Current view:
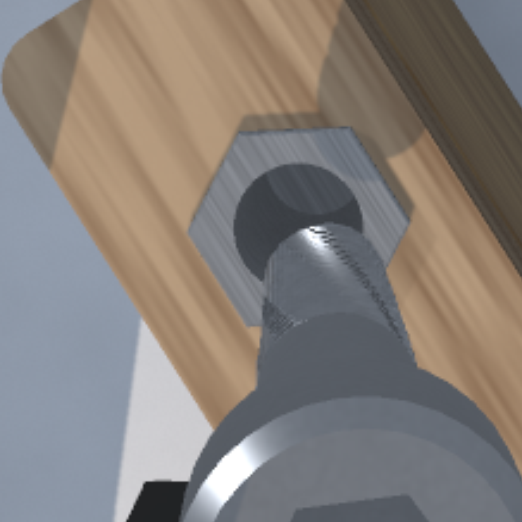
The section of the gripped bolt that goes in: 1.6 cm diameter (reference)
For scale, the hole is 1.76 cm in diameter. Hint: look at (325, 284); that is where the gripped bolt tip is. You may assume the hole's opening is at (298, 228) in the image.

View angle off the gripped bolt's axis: 11°
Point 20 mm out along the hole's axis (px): (290, 257)
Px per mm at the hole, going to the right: 7.4
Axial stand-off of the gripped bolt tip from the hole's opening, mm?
Hard to tell from nearly end-on: roughly 0 to 20 mm. A look from the side would help.
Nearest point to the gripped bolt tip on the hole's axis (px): (293, 245)
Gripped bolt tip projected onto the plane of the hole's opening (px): (328, 264)
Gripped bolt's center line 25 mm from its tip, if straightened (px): (318, 333)
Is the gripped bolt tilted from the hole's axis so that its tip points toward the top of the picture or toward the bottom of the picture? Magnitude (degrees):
1° down
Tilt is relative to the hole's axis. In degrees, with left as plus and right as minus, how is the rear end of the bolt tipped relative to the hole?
-3°
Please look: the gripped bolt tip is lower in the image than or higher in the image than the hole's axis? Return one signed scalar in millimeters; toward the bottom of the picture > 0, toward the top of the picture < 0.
5
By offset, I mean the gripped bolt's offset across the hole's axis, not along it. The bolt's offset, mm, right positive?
4 mm
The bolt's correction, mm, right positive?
-4 mm
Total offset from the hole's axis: 6 mm
